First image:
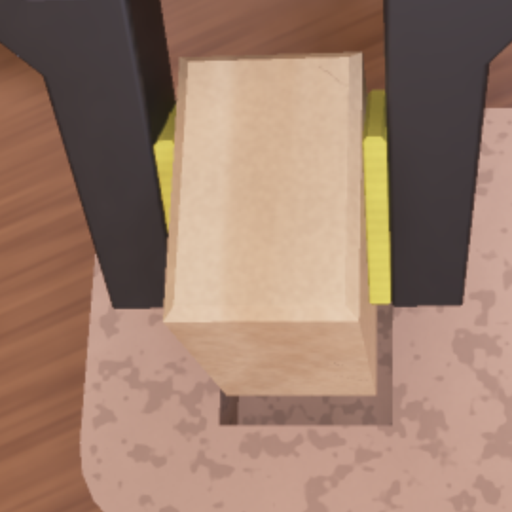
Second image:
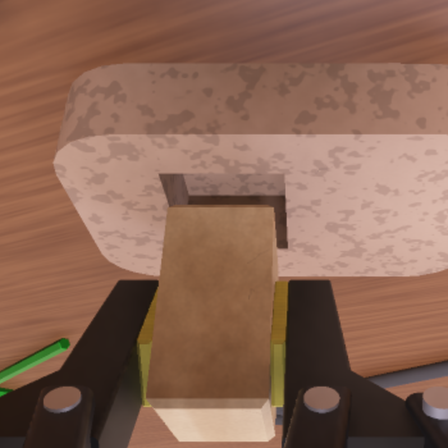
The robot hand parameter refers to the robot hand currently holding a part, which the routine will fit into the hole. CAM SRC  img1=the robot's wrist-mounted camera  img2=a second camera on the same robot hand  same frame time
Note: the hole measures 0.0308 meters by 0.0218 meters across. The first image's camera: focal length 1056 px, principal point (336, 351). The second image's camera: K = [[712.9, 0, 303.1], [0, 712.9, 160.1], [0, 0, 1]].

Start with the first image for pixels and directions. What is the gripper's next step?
It's lined up and straight, so push it straight in.
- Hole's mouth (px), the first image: (308, 307)
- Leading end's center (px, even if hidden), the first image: (304, 290)
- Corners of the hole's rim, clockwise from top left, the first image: (229, 196), (393, 193), (392, 426), (218, 425)
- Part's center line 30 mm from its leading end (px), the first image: (269, 194)
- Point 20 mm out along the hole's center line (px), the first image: (287, 253)
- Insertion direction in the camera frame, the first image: [0.08, 0.25, 0.96]
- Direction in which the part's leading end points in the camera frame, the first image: [0.09, 0.25, 0.96]
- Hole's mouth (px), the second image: (229, 215)
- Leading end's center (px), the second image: (228, 236)
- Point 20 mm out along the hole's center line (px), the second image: (223, 316)
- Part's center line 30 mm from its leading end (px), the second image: (217, 402)
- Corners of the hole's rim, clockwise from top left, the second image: (158, 173), (284, 173), (288, 249), (183, 249)
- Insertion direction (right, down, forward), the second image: [0.00, -0.85, 0.53]
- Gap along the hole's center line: 4.7 mm
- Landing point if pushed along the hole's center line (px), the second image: (229, 213)
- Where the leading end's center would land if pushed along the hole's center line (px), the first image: (309, 302)
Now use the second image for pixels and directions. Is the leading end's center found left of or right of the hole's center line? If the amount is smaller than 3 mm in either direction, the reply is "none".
none
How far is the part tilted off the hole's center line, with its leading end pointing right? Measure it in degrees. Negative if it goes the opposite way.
0.0
